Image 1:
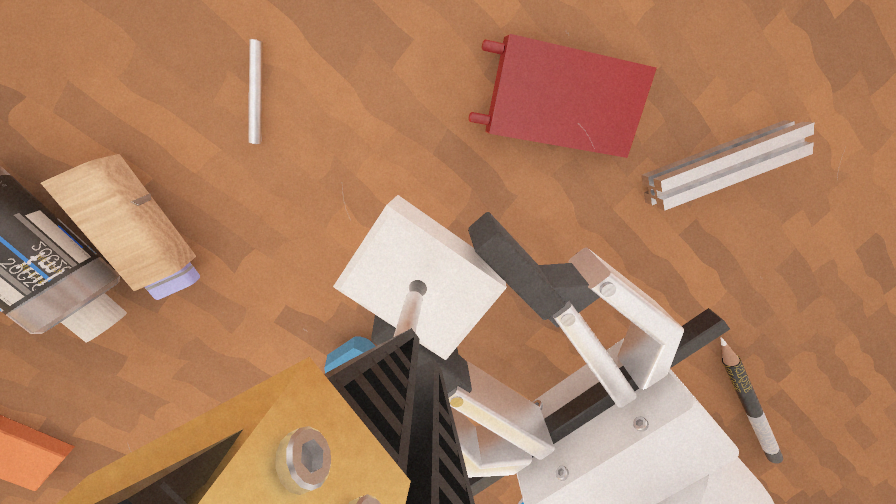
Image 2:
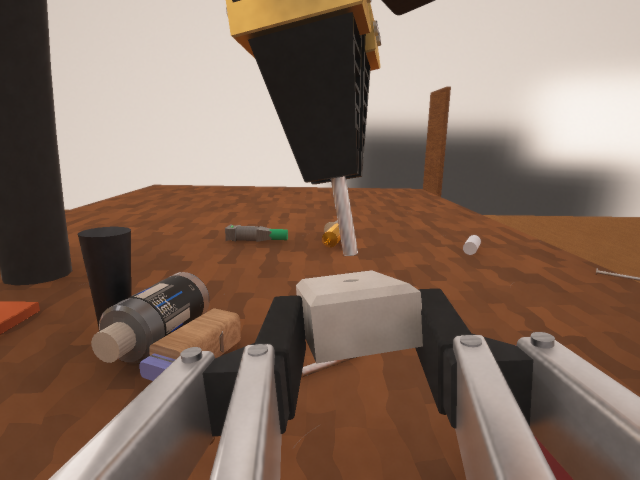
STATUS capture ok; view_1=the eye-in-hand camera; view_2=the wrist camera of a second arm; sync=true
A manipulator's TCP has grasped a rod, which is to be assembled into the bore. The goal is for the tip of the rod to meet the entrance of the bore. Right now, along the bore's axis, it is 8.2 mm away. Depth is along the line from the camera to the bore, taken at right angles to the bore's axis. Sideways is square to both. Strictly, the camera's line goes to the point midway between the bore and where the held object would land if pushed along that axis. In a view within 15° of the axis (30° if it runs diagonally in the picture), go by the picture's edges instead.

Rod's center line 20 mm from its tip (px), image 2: (340, 192)
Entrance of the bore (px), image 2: (350, 280)
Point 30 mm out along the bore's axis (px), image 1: (395, 345)
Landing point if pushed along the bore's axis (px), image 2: (353, 280)
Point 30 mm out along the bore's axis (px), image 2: (341, 186)
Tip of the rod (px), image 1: (414, 298)
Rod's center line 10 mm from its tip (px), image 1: (408, 320)
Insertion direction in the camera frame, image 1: [0.08, -0.32, 0.94]
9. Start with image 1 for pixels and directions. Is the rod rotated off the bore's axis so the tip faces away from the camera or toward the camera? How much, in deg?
Toward, 5.9°
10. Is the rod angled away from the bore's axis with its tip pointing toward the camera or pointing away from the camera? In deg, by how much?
Toward, 5.9°
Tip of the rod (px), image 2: (350, 254)
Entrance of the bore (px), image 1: (417, 288)
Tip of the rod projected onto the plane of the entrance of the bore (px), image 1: (419, 285)
